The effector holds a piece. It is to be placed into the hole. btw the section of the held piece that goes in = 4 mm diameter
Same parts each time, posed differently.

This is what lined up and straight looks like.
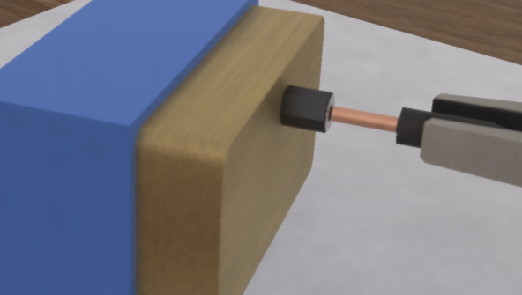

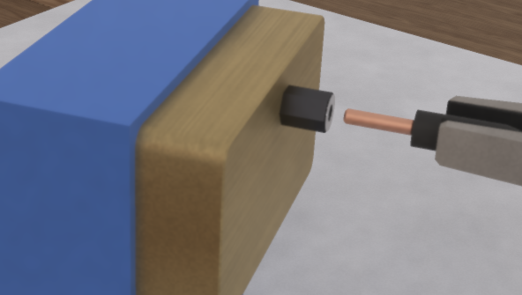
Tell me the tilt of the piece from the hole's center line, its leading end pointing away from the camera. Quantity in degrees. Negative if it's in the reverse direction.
0

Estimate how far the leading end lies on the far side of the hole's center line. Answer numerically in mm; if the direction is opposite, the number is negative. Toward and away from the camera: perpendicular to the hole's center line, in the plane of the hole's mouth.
0.0
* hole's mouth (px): (330, 113)
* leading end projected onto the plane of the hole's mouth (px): (330, 113)
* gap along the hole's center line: 3.9 mm

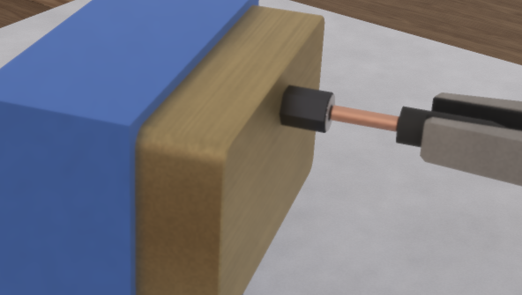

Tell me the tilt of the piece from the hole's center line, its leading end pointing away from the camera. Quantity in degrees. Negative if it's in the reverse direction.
0

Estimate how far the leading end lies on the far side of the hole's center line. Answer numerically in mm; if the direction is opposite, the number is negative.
-0.1
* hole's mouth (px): (330, 113)
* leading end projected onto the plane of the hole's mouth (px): (330, 112)
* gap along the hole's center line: 0.2 mm

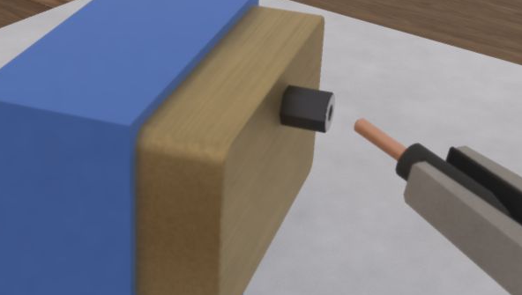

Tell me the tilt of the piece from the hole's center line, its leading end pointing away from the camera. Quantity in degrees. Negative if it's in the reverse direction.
25

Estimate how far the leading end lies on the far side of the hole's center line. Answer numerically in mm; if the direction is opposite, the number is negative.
0.8
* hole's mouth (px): (330, 113)
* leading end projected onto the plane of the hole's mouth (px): (329, 118)
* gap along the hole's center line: 7.5 mm

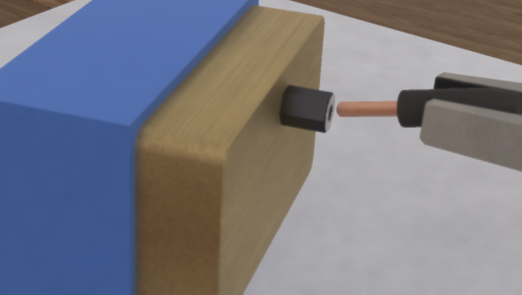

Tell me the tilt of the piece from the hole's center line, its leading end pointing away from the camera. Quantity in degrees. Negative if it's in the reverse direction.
16

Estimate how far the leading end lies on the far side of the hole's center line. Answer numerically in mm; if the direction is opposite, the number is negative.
2.9
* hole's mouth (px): (330, 113)
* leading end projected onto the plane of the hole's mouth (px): (333, 108)
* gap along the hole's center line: 1.5 mm

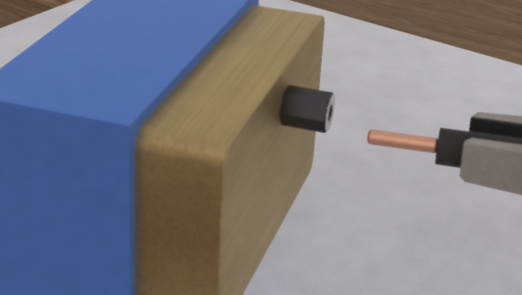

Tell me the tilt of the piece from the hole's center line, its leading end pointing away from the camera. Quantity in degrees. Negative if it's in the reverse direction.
-1

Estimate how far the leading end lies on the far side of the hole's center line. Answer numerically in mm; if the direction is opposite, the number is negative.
4.7
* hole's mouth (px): (330, 113)
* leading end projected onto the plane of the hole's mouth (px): (330, 129)
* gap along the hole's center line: 10.1 mm

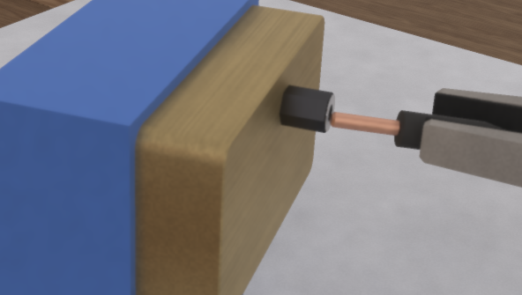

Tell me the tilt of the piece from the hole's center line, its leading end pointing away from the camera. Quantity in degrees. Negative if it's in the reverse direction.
-22

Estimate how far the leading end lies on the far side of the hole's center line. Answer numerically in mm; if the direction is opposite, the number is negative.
-2.9
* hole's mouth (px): (330, 113)
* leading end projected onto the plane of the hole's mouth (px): (327, 118)
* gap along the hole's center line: 1.1 mm

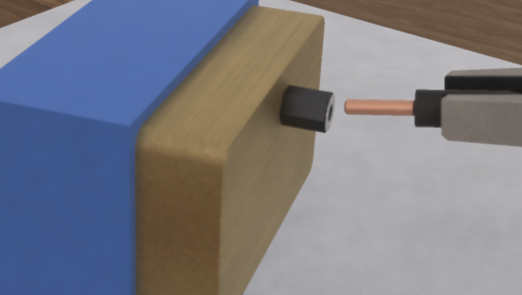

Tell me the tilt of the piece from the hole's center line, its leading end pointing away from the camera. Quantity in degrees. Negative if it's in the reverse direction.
-1

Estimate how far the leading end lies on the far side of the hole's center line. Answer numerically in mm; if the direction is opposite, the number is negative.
-0.4
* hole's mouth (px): (330, 113)
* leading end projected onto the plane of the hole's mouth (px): (331, 104)
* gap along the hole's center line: 3.6 mm
